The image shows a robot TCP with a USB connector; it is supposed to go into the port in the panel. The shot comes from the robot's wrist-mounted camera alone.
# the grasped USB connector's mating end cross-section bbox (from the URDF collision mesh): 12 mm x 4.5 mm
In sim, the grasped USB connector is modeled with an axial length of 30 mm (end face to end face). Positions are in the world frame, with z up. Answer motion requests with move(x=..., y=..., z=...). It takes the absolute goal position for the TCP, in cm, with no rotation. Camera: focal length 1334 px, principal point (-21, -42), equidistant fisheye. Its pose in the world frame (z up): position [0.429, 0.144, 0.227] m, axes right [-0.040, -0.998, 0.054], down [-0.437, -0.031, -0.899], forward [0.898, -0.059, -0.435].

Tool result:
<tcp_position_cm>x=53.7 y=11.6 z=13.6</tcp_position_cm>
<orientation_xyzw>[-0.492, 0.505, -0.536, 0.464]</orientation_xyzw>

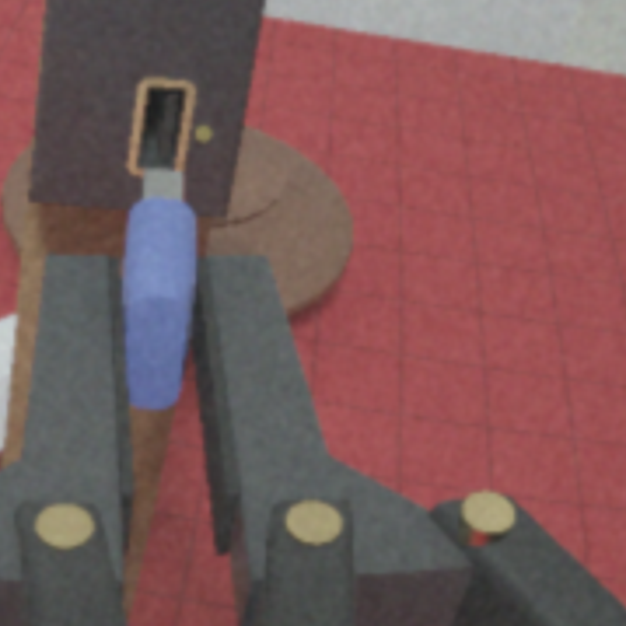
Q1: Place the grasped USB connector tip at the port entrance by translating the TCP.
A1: move(x=55.0, y=11.4, z=13.9)
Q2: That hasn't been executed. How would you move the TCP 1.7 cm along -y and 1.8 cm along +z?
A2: move(x=53.7, y=9.9, z=15.4)
